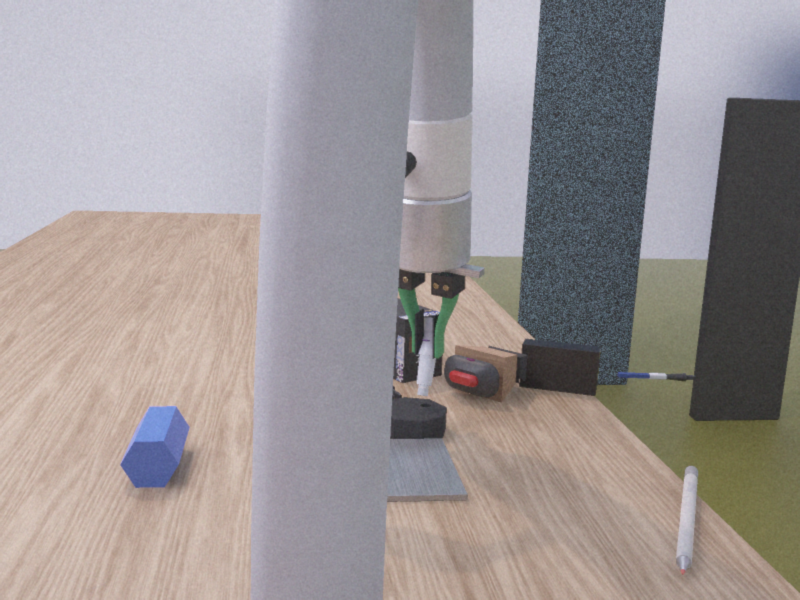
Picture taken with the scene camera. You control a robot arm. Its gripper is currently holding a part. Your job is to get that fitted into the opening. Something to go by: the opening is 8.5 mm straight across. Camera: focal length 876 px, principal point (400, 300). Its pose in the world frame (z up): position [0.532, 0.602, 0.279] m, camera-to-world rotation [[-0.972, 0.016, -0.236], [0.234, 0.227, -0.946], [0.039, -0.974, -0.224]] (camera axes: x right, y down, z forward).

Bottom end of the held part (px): (422, 395)
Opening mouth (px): (425, 405)
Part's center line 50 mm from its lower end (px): (431, 331)
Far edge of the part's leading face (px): (422, 395)
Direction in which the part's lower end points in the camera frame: [-0.14, 0.98, -0.13]
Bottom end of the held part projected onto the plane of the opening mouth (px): (421, 407)
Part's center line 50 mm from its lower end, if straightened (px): (425, 332)
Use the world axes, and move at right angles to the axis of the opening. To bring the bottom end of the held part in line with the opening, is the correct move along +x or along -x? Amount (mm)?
-x, 4 mm
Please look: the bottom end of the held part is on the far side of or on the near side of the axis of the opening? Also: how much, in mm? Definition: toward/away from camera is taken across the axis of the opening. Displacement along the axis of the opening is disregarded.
Can't tell exactly from this view: somewhere between 11 mm to the near side and 1 mm to the near side. A closer look or another angle would help.
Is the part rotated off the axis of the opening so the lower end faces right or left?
Left
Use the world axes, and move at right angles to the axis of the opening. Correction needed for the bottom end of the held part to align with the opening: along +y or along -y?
-y
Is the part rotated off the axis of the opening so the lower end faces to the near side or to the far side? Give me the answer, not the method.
Near side
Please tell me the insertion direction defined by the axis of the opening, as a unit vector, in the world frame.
[0.00, 0.00, -1.00]
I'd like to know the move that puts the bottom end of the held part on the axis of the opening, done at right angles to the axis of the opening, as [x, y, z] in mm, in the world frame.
[-4.0, -4.1, 0.0]
